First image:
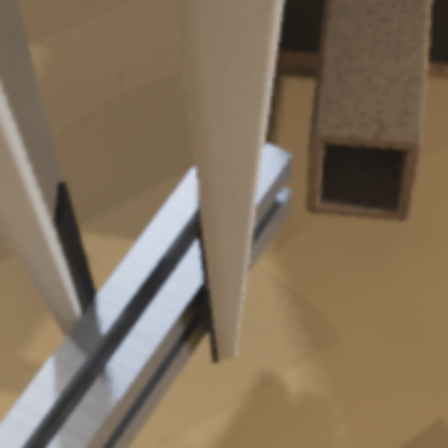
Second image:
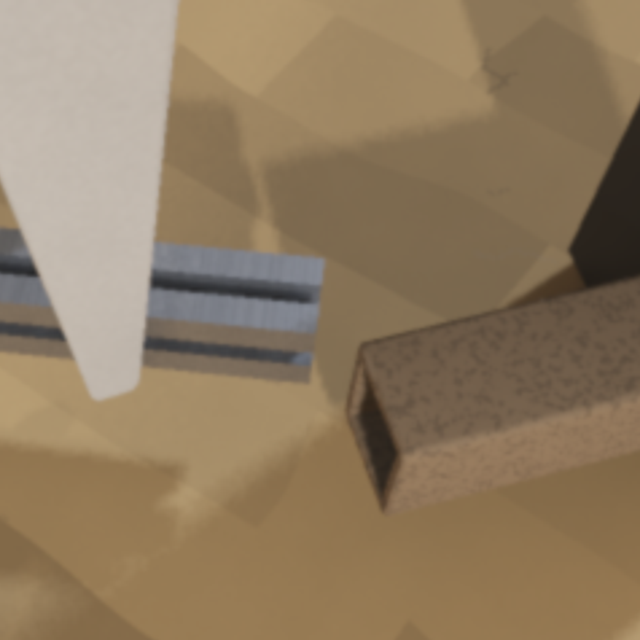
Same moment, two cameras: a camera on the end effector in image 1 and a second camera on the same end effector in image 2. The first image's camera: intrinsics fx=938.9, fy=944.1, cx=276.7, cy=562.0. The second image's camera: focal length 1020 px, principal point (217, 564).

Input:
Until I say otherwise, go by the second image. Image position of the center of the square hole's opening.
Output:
(371, 433)
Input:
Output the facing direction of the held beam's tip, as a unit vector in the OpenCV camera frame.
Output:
[0.99, 0.11, -0.06]
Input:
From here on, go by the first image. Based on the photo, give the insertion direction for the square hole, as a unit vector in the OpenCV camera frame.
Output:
[0.10, -0.92, 0.38]
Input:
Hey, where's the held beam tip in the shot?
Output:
(258, 169)
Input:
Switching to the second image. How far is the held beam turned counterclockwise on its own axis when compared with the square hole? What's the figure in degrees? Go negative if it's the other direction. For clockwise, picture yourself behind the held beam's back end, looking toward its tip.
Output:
0.6
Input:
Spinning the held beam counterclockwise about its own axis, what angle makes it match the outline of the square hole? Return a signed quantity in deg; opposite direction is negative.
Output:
-0.6
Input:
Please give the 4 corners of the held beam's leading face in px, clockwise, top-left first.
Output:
(324, 258), (316, 333), (309, 384), (317, 313)
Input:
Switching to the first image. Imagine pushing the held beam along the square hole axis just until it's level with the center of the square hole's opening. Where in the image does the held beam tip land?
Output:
(260, 157)
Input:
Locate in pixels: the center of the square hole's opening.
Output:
(361, 180)
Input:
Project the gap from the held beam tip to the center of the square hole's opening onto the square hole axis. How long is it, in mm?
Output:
2 mm
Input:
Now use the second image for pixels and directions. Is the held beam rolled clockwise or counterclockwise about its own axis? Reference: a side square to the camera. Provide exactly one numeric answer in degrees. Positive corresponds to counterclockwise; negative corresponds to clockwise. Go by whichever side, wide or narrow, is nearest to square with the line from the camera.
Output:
35.9
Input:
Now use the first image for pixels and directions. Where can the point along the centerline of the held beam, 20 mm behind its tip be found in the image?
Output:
(181, 276)
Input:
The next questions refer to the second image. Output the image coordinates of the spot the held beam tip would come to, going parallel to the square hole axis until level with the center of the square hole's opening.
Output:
(334, 318)
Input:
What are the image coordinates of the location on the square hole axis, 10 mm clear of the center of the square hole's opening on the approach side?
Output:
(285, 454)
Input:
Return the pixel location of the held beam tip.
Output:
(316, 322)
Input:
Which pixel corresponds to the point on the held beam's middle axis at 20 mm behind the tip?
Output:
(142, 305)
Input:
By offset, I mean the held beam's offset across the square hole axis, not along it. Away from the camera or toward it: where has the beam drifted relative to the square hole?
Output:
Away from it
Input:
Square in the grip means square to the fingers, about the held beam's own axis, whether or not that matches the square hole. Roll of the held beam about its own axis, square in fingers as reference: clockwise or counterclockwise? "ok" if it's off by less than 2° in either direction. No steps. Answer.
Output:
ok
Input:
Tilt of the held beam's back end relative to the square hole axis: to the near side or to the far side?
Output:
Far side
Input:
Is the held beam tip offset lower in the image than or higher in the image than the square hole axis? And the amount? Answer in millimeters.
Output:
13 mm higher
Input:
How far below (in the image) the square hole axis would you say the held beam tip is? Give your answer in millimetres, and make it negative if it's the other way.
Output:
-13
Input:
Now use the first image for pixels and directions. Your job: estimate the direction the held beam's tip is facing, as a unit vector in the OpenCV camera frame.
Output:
[0.48, -0.81, 0.32]
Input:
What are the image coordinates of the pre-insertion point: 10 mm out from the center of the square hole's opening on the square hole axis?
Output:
(356, 238)
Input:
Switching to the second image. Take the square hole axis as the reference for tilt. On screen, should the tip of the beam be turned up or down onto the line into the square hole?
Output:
up
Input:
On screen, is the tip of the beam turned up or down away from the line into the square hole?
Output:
down
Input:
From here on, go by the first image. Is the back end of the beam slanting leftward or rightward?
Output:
It slants leftward.
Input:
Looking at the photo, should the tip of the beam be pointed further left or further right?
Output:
It should be pointed further left.
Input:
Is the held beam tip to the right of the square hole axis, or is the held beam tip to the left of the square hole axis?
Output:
Left
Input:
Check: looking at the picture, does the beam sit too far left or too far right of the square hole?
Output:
Too far left
